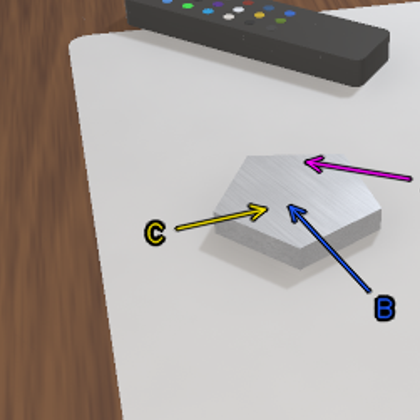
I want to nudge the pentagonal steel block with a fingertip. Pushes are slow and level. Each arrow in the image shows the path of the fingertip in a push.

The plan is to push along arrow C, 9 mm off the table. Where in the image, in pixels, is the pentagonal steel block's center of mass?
(297, 204)

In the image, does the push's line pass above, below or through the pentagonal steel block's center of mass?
Through it

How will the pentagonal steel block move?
It slides along with almost no turn.
